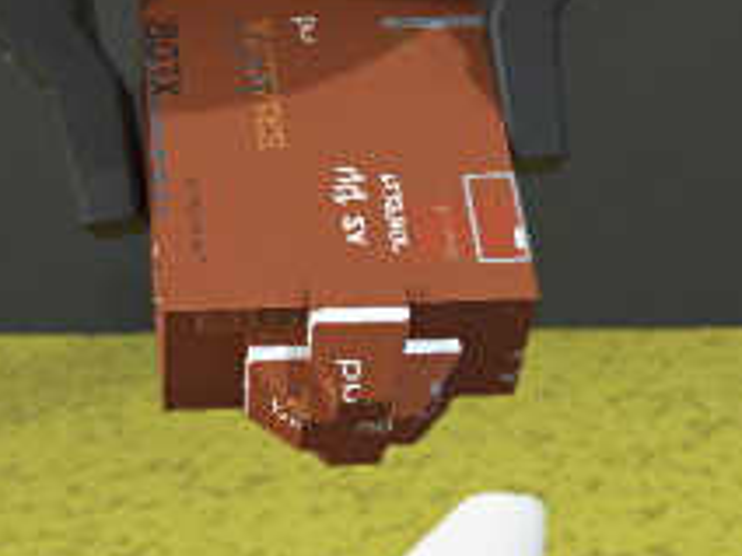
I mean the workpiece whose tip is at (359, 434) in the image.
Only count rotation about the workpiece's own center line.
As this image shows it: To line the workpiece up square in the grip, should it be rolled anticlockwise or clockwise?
Anticlockwise

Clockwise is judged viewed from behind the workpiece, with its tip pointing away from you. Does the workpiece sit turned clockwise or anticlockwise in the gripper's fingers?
Anticlockwise
